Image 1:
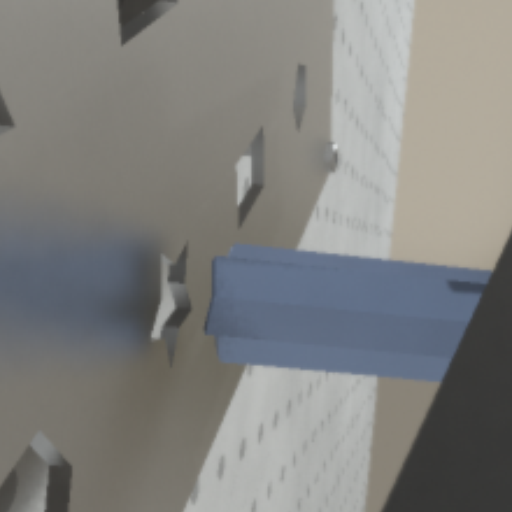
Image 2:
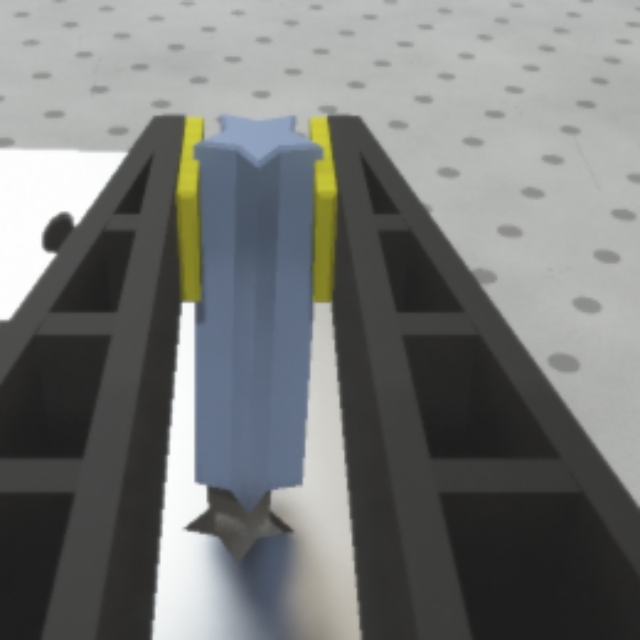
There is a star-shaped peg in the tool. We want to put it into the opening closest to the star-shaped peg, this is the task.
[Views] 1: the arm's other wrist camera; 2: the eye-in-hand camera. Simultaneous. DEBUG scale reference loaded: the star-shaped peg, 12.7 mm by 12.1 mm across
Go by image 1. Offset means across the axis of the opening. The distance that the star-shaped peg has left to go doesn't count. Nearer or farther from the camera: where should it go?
nearer
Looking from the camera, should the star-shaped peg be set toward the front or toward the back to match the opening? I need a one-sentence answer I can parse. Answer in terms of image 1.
It should be set toward the front.
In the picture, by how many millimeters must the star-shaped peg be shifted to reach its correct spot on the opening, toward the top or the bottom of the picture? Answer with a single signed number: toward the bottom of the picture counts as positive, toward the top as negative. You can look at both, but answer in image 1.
+0.7 mm
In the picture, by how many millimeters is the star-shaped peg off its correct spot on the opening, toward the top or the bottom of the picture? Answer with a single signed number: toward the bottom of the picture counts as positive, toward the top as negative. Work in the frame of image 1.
-0.7 mm
